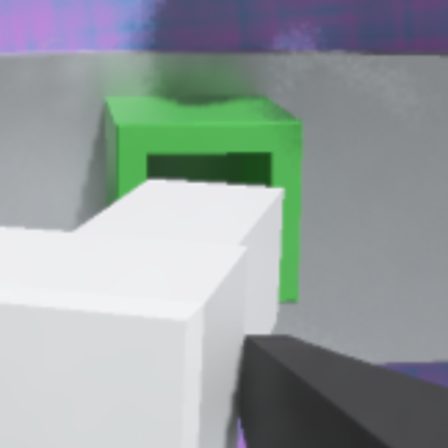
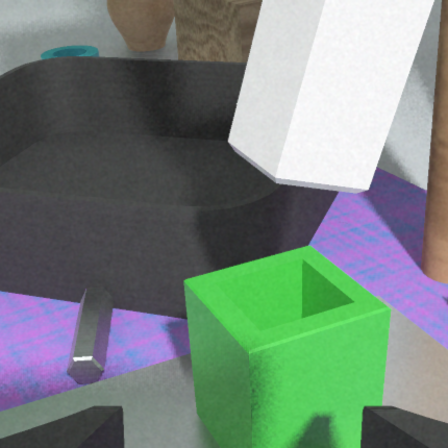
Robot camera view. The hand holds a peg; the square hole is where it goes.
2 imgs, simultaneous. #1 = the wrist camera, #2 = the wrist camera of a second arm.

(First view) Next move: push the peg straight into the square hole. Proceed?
Not yet. Swing the peg's tail end 19° to the right, pivoting on its leading end. Move the peg 2.0 mm to the right. Then guide it straight in.
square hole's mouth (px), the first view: (209,215)
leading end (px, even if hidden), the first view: (215,248)
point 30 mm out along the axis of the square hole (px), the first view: (242,269)
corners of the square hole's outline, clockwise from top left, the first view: (146,153), (273,152), (270,275), (147,277)
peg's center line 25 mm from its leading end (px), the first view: (169,300)
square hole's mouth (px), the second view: (282,292)
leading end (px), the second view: (294,172)
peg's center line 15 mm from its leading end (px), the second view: (324,71)
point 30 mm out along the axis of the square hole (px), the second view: (281,116)
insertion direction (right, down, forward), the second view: [0.06, 0.79, 0.62]
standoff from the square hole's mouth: 21.2 mm
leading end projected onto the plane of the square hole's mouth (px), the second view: (294,290)
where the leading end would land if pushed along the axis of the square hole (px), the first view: (195,212)
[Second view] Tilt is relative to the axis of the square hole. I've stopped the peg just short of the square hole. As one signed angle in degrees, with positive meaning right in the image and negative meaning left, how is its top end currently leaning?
17°
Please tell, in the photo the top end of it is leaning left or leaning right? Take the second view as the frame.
right
